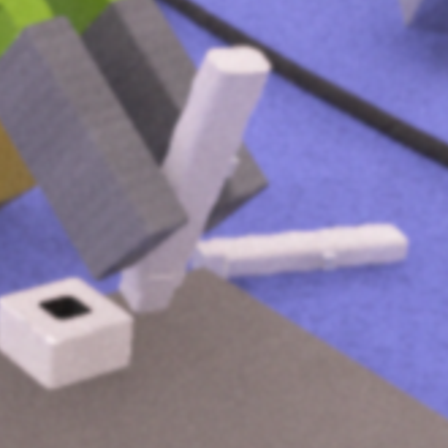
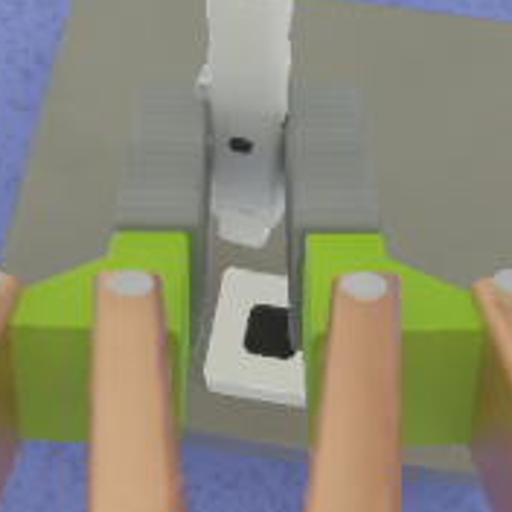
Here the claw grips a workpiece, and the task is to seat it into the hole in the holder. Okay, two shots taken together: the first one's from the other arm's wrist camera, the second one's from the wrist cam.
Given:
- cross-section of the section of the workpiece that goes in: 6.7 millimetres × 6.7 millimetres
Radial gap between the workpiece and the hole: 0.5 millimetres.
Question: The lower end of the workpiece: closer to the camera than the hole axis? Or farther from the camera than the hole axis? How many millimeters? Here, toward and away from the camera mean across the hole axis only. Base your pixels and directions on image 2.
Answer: 14.4 mm farther

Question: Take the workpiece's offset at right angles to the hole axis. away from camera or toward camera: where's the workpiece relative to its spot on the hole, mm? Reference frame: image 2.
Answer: away from camera, 14.4 mm

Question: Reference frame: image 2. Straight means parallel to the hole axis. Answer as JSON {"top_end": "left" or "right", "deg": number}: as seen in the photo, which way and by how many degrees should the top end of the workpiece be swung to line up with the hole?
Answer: {"top_end": "left", "deg": 2.8}

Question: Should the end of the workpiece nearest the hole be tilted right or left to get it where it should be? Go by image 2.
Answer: right

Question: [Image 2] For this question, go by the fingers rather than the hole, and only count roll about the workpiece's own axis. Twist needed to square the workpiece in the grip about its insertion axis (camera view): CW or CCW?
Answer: CCW

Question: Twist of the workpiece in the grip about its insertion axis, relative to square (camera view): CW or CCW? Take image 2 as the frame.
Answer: CW

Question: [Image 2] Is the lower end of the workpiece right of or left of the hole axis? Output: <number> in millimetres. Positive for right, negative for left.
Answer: -2.8

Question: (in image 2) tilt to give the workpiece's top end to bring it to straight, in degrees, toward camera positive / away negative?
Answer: +18.3°

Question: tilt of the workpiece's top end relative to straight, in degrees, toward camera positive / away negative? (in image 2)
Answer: -18.3°
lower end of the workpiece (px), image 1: (142, 297)
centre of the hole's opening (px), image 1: (65, 307)
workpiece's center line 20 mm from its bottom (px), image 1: (179, 208)
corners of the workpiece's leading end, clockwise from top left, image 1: (116, 285), (150, 281), (169, 309), (134, 314)
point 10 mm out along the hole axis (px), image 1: (68, 256)
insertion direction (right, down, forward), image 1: [-0.03, 0.92, 0.38]
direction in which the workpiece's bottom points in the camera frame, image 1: [-0.22, 0.77, 0.60]
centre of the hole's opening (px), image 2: (272, 331)
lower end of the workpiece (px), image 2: (247, 226)
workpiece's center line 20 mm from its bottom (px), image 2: (248, 137)
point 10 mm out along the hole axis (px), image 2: (272, 314)
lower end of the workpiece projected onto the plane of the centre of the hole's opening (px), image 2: (248, 240)
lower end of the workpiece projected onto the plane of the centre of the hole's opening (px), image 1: (139, 332)
